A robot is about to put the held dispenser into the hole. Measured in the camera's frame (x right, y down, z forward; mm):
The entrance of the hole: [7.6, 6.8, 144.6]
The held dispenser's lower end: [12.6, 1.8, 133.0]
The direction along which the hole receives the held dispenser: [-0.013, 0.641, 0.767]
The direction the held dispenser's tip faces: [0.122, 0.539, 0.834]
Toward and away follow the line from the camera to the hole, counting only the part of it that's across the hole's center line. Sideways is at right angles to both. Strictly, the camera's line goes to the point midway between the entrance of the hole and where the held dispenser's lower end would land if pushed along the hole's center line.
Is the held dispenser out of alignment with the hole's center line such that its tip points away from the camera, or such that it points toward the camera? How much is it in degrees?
8° away
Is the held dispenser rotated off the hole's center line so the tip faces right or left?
Right
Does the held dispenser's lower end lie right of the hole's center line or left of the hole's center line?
Right
